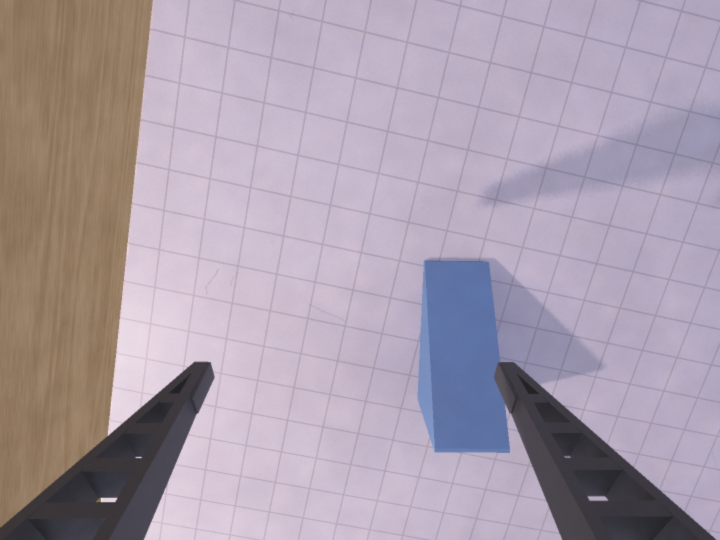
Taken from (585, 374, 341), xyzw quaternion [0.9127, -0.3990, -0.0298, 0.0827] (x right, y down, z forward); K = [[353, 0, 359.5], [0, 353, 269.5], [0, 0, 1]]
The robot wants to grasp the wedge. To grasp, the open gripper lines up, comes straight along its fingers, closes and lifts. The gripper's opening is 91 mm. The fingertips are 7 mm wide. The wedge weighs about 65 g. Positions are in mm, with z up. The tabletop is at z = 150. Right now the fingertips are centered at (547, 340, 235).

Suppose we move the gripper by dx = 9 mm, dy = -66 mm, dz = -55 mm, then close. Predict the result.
It's held firmly, and lifts cleanly.
